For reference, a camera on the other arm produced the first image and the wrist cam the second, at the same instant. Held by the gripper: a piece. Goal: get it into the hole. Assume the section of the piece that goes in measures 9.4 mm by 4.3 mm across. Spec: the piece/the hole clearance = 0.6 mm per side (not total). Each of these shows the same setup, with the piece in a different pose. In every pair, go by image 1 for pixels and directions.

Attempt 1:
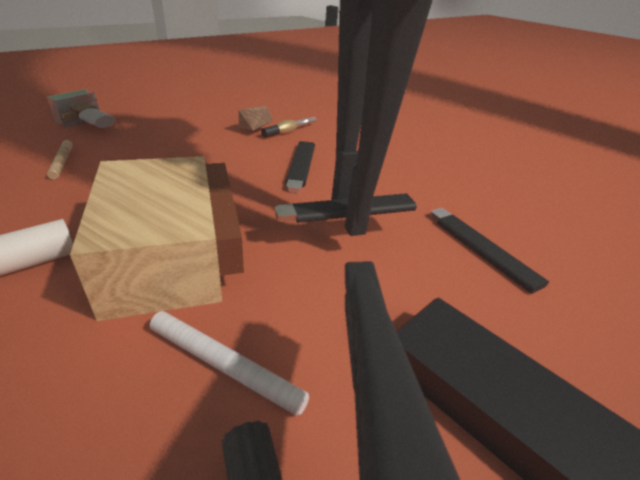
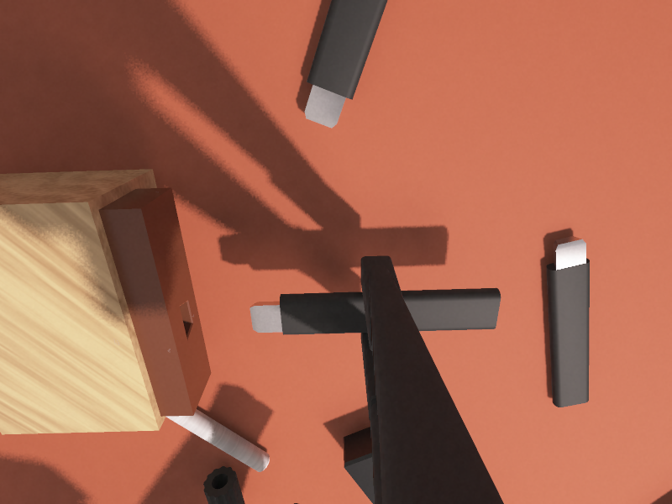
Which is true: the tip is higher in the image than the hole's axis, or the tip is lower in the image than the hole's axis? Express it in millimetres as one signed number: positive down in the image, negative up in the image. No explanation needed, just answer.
0

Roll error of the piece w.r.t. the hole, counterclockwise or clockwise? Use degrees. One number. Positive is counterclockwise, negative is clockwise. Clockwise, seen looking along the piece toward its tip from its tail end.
0
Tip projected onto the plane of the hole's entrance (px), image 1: (234, 218)

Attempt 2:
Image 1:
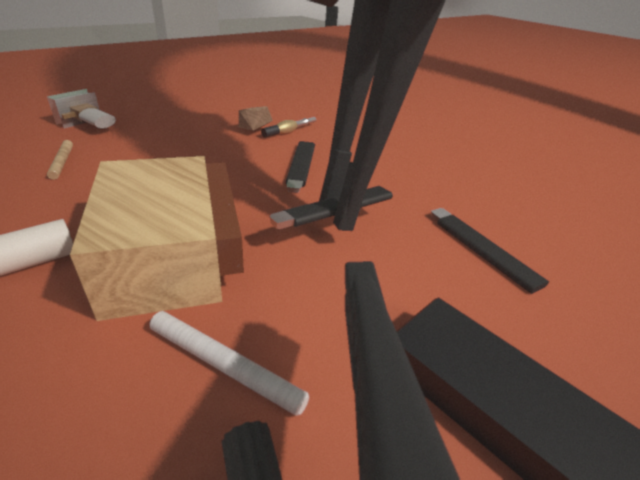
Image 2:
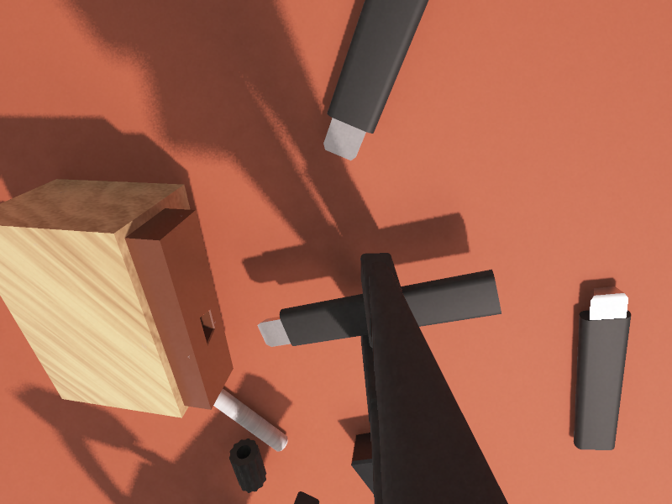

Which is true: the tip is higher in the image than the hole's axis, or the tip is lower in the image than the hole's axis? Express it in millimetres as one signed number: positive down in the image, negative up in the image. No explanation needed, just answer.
4

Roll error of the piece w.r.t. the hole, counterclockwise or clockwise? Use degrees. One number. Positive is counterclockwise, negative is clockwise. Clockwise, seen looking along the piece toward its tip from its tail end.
-6
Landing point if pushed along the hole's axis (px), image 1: (235, 226)

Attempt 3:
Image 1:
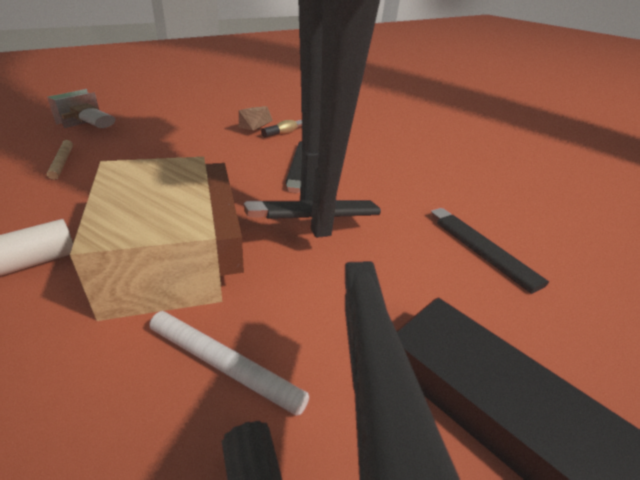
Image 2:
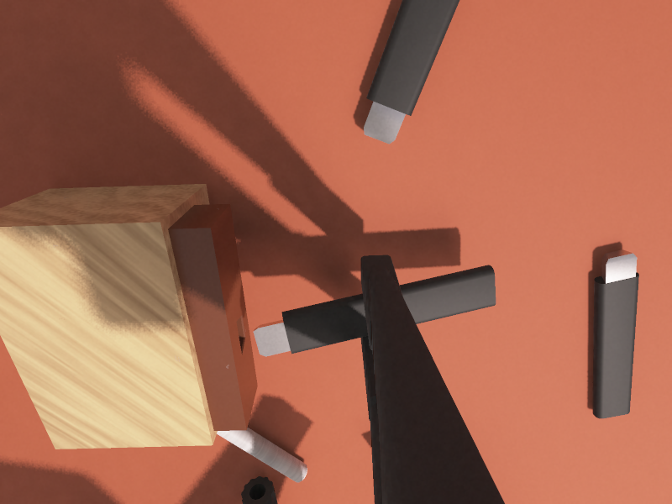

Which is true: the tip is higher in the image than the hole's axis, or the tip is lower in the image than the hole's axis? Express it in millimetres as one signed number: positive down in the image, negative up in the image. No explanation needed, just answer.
-3

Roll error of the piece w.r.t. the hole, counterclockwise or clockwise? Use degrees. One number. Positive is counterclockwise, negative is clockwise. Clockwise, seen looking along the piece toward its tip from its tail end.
-6
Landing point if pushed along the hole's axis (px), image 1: (234, 211)
